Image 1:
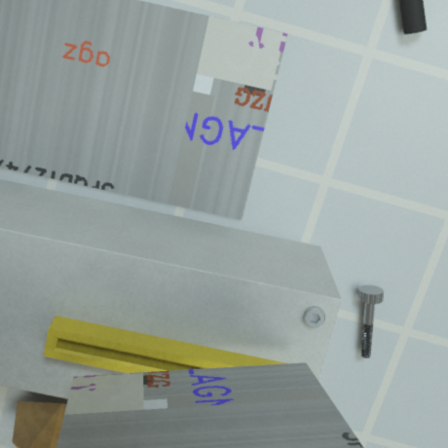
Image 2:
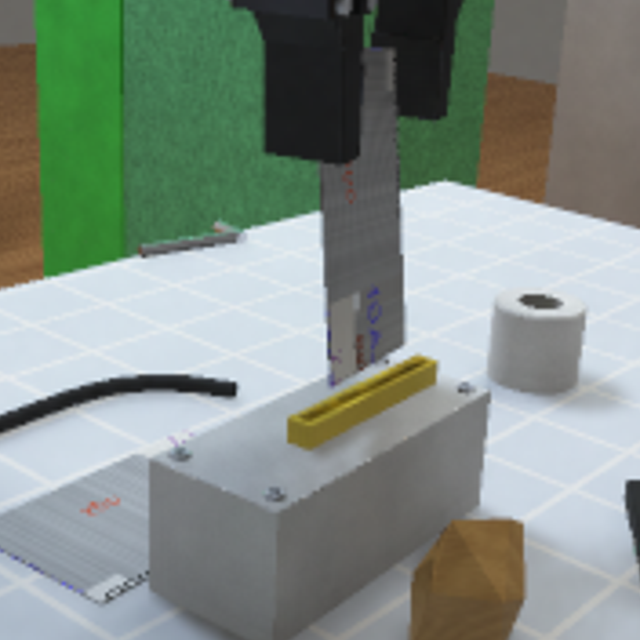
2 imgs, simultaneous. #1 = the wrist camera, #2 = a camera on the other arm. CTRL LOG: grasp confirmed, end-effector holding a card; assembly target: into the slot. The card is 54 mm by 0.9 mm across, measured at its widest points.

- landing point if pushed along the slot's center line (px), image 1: (191, 361)
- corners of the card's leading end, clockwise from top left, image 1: (79, 375), (300, 362), (300, 366), (80, 379)
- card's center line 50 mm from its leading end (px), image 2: (362, 184)
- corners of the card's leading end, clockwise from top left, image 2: (331, 386), (401, 345), (404, 345), (334, 386)
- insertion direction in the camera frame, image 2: [-0.07, 0.93, 0.35]
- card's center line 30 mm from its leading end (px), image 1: (202, 425)
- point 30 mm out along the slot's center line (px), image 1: (160, 442)

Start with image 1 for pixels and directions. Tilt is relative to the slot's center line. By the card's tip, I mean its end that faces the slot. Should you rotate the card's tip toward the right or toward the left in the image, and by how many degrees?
Toward the right, 5°

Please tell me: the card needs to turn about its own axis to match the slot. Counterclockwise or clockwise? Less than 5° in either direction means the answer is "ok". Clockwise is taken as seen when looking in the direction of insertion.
clockwise

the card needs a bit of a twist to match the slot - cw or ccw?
cw
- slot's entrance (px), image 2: (367, 387)
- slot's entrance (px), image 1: (170, 367)

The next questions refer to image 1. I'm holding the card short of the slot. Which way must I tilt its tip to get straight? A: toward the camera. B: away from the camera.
A

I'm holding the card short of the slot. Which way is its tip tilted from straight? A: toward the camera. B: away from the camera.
B
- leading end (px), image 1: (191, 370)
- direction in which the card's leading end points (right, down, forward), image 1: [-0.08, -0.10, 0.99]
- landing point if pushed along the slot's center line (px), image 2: (369, 380)
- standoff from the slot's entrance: 0.005 m
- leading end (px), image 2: (370, 364)
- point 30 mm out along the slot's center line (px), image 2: (374, 284)

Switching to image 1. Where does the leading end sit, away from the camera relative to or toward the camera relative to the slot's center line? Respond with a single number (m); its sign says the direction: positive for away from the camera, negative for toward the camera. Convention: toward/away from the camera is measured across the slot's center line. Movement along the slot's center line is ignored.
-0.002

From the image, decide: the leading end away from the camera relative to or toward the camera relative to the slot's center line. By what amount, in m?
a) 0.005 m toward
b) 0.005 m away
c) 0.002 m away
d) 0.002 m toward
d

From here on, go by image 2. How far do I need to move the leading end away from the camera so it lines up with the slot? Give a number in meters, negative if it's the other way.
-0.005

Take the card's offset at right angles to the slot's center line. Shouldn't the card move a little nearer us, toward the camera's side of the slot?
Yes
